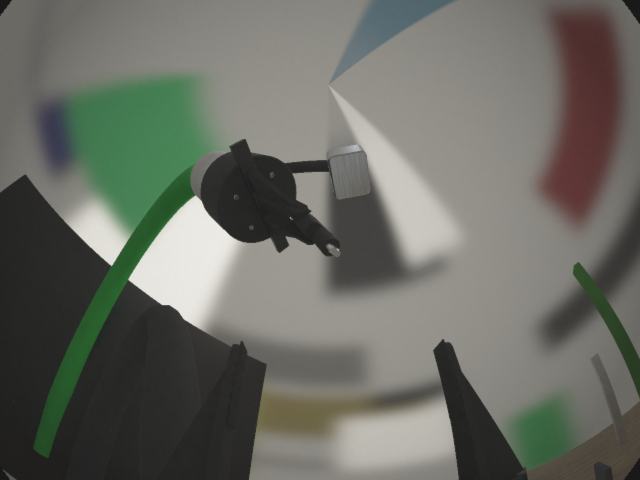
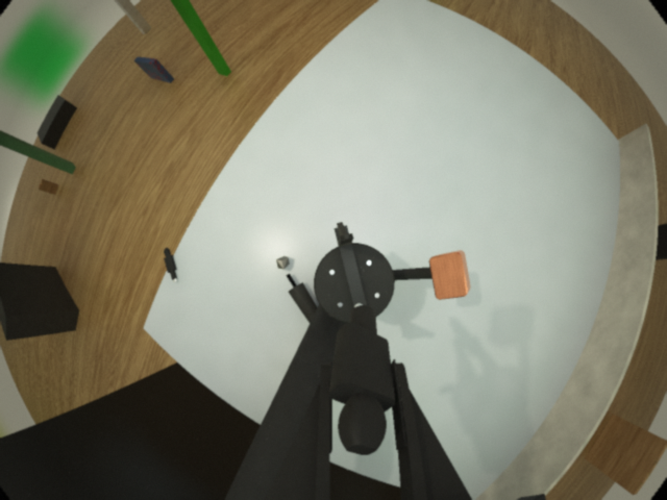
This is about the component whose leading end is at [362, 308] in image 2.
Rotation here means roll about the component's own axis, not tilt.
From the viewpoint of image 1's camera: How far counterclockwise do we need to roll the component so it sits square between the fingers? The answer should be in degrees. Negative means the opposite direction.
-28
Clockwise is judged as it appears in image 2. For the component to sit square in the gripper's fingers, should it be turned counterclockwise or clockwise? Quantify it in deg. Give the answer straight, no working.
counterclockwise, 28°
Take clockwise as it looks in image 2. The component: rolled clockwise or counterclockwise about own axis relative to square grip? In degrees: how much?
clockwise, 28°
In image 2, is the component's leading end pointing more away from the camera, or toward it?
away
